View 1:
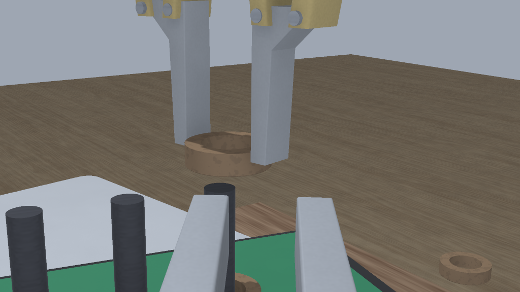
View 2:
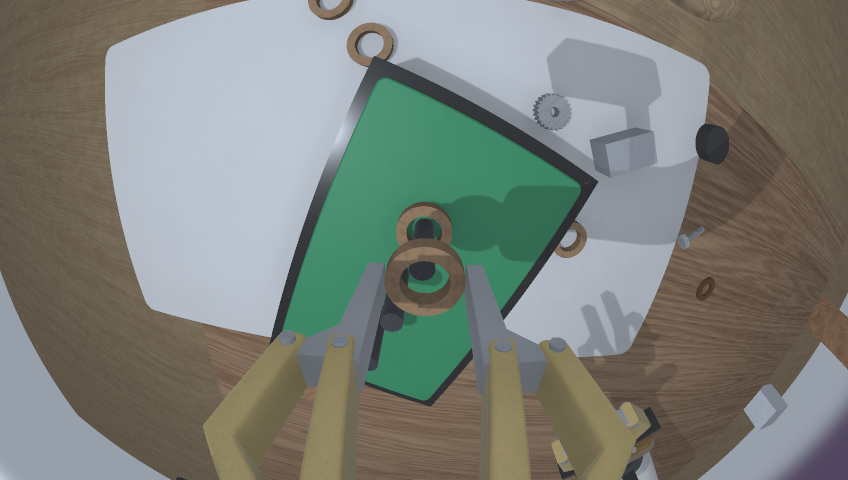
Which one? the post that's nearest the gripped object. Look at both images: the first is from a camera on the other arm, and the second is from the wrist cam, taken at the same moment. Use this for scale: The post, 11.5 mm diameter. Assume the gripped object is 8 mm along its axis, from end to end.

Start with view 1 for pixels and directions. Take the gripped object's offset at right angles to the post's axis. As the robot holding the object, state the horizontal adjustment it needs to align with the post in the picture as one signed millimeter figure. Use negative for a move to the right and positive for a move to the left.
+3 mm
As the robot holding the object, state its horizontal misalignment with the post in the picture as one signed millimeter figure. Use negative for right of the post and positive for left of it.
-3 mm
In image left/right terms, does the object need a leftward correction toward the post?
Yes
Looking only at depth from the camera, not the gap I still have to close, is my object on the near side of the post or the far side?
It's on the far side.
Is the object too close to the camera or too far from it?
Too far
